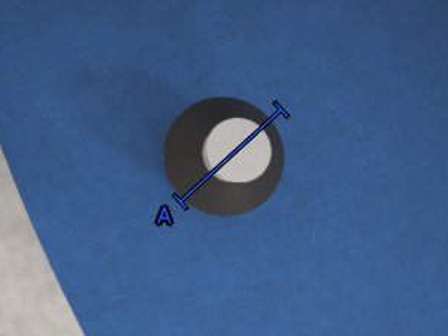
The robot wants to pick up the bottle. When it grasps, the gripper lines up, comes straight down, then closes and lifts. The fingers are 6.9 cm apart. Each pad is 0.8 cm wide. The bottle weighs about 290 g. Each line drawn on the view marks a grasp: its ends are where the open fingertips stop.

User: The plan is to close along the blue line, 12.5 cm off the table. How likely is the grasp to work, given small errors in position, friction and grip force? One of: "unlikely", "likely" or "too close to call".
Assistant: likely
